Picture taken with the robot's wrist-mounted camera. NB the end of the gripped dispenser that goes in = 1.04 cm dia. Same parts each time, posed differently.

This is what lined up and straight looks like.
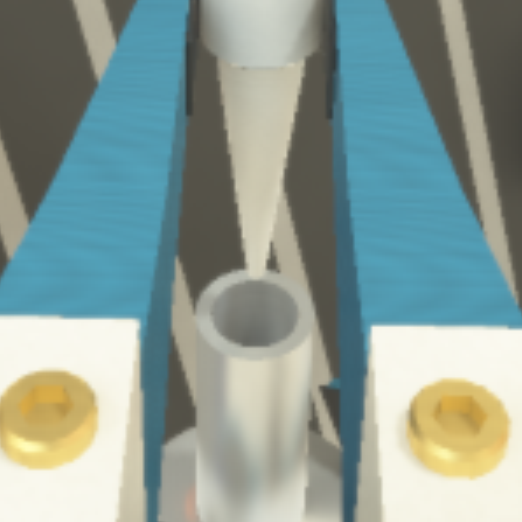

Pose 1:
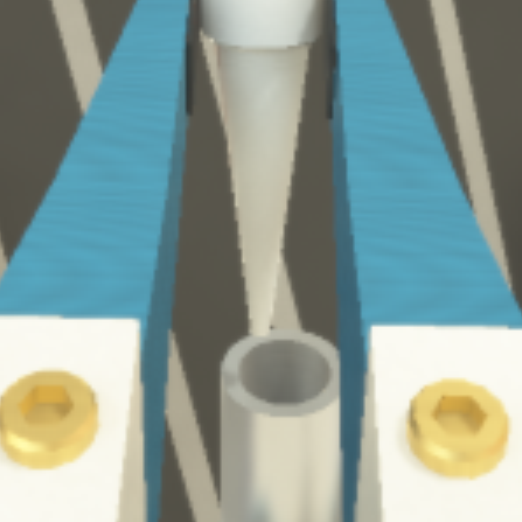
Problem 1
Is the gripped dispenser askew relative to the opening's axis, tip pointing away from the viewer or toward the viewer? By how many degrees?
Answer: Toward, 9.7 degrees
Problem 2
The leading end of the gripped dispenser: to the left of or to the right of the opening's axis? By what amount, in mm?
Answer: Left, 2.8 mm
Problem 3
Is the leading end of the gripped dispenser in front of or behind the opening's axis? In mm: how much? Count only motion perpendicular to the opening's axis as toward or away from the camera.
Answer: In front, 2.5 mm
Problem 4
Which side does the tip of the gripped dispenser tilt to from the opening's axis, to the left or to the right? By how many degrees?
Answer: Right, 0.6 degrees
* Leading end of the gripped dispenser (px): (260, 331)

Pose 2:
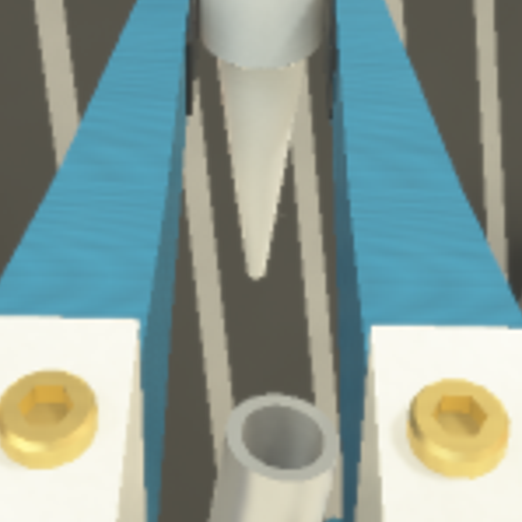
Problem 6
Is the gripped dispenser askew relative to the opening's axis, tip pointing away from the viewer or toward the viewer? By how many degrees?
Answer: Away, 7.9 degrees
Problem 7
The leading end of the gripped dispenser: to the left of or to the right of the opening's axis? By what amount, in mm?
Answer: Left, 7.2 mm
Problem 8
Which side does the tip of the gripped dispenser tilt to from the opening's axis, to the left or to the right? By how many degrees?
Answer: Right, 6.4 degrees
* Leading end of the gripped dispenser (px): (255, 271)

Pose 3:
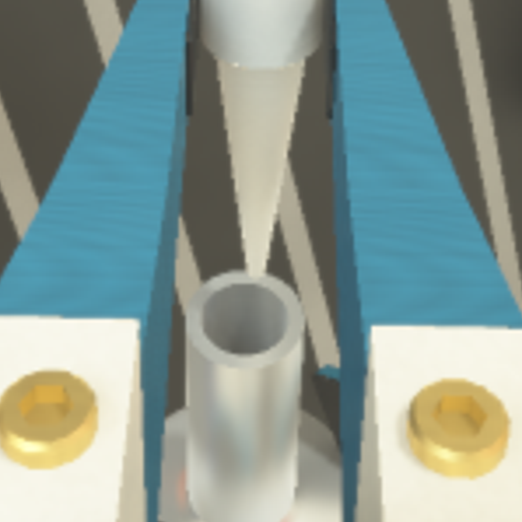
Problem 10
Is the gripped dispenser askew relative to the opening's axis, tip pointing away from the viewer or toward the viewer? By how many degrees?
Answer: Toward, 4.6 degrees
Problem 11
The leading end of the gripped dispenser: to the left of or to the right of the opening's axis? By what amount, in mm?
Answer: Right, 1.2 mm
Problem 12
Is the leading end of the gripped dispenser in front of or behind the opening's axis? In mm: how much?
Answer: Behind, 1.0 mm
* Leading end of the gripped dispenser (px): (255, 271)
